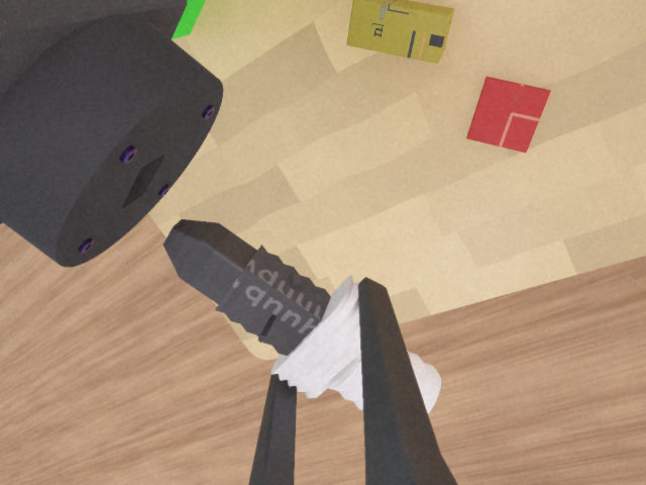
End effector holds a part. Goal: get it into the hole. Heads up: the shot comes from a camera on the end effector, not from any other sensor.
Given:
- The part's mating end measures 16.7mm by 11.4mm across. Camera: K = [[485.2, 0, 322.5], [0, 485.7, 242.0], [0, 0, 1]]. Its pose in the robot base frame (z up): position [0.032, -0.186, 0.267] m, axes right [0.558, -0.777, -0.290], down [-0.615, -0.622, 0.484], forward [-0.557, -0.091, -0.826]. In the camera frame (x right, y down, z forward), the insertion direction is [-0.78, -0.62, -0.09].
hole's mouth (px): [143, 181]
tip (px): [172, 231]
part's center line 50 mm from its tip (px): [317, 332]
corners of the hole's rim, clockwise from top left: [141, 167], [166, 153], [144, 193], [120, 210]
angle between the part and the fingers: 73°
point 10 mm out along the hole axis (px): [171, 204]
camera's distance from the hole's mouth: 14.7 cm
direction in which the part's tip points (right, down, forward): [-0.81, -0.58, -0.11]
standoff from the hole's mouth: 15.3 mm
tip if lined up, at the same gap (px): [186, 215]
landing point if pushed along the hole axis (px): [127, 197]
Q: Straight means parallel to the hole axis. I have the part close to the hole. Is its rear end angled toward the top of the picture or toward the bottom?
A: Top
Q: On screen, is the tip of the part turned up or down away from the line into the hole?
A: down
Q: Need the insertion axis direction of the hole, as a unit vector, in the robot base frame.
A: [0.00, 1.00, 0.00]
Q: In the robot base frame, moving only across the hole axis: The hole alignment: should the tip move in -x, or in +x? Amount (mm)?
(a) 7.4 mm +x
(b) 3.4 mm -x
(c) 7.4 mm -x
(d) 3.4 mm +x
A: d
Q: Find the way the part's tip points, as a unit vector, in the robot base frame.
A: [-0.03, 1.00, 0.04]
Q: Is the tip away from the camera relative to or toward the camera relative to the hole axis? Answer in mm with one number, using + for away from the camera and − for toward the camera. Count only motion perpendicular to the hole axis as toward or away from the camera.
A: -1.6
